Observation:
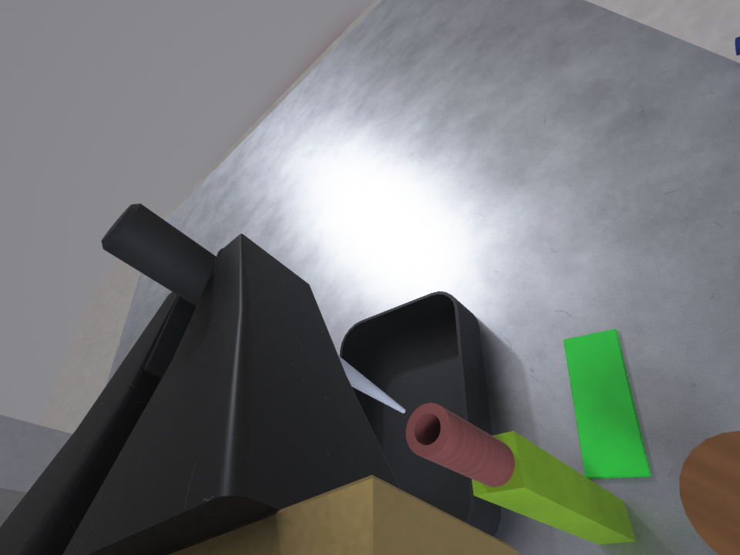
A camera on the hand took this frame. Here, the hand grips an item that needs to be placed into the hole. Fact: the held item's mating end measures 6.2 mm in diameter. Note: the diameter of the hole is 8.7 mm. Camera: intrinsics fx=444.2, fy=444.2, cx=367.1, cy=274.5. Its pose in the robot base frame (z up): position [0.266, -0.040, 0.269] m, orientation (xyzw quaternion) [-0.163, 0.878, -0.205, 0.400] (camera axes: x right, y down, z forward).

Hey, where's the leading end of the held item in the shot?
(403, 411)
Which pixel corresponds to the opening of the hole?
(427, 429)
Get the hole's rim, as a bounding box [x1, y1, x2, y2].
[414, 413, 440, 445]
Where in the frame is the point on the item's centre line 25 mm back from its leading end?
(338, 368)
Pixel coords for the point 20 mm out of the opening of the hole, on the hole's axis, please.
(383, 406)
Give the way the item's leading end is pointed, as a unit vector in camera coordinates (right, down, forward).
[0.66, 0.56, 0.50]
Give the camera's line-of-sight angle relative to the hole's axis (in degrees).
37.1
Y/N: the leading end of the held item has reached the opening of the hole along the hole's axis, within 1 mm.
No
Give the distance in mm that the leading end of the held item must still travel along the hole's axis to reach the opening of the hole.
11 mm
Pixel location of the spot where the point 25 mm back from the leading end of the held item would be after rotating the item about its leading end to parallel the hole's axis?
(340, 377)
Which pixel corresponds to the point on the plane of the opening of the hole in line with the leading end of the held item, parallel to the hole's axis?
(426, 423)
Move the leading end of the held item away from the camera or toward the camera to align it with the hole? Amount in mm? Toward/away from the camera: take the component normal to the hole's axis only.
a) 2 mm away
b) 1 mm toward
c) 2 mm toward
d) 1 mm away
b
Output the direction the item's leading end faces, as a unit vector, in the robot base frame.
[-0.10, 0.07, -0.99]
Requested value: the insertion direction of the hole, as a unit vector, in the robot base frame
[0.00, 0.00, -1.00]
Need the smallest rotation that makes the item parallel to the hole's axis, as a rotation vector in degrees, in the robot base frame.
[-4, -6, 0]
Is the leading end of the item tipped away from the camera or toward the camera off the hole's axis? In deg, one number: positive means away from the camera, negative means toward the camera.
-5.6
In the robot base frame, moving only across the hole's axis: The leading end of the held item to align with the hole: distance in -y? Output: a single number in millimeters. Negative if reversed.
-1
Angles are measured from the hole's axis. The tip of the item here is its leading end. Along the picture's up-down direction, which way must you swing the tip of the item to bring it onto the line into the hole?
Upward
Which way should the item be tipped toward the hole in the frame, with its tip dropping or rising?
rising
